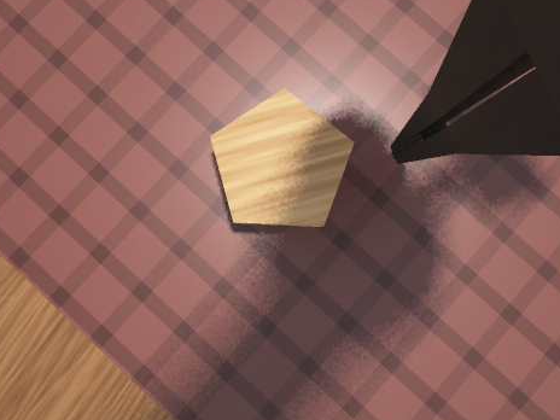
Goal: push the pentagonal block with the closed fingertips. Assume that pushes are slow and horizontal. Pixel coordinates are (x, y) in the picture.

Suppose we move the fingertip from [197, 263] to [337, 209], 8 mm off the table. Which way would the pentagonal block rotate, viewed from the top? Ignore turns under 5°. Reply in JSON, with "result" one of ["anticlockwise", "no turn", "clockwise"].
{"result": "anticlockwise"}

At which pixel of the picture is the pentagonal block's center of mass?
[281, 166]

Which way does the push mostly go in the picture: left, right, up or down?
right
